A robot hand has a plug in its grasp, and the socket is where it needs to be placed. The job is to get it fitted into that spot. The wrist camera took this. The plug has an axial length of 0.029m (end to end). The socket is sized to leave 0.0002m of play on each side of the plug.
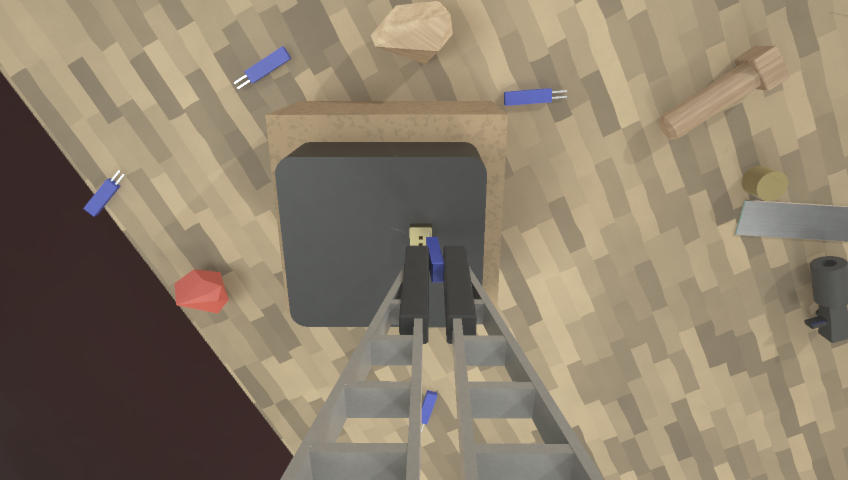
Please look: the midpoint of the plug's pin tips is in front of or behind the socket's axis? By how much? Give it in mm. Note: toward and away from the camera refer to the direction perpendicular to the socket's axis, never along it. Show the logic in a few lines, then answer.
Tip at (429, 237), socket at (420, 241)
Gap along the axis ≈ 1.5 mm
Pushed straight in, it lands at (429, 236)
Its miss has a component of 5.5 px toward the viewer
Scale that way ≈ 2.77 px/mm
Offset = 5.5 / 2.77 = 2.0 mm
So: 2.0 mm in front
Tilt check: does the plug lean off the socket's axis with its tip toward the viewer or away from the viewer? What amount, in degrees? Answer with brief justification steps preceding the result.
If it were straight, the plug would be seen about 20° from end-on
It's seen about 20° from end-on
Its back end leans 20 - 20 = 0°
So: 0 degrees
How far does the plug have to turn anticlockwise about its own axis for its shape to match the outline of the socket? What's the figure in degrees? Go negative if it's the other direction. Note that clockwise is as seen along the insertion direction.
0
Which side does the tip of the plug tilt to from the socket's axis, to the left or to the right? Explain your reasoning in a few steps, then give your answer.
Tip at (429, 237)
20 mm back along its center line: (435, 260)
If it were straight, that would be at (429, 261)
The difference has a component of 5.3 px to the right
At about 3.36 px/mm, that's 5.3 / 3.36 = 1.6 mm
Its back end leans asin(1.6 / 20) = 5° that way, so its tip points to the left
So: Left
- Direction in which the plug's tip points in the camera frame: [-0.07, -0.34, 0.94]
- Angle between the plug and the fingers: 7 degrees
